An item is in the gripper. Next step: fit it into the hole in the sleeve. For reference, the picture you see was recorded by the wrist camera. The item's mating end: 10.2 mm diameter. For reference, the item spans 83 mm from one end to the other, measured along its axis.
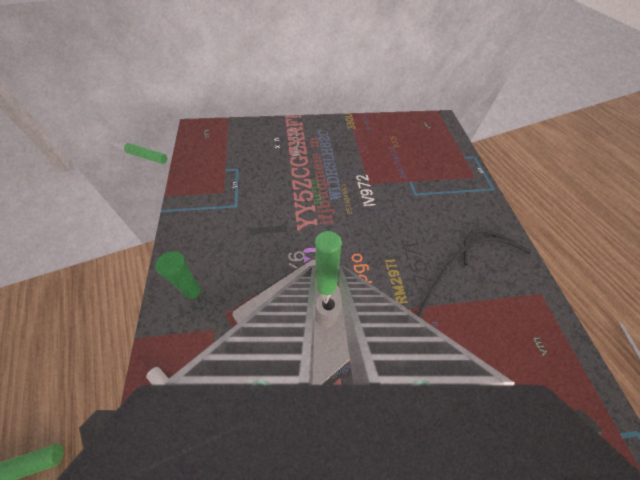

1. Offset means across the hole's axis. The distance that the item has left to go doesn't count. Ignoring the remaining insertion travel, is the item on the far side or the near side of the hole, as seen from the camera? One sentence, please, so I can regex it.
It is on the near side.
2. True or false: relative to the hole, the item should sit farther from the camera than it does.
True
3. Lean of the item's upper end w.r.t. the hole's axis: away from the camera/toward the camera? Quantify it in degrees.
Away, 2 degrees
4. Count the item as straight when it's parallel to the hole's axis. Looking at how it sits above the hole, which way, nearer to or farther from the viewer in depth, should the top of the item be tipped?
Toward the viewer
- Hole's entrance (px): (328, 304)
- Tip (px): (325, 302)
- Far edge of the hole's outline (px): (329, 297)
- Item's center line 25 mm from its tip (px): (326, 288)
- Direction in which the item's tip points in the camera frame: [0.00, 0.57, 0.82]
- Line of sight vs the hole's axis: 21 degrees
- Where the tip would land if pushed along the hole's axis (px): (325, 307)
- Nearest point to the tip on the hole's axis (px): (329, 299)
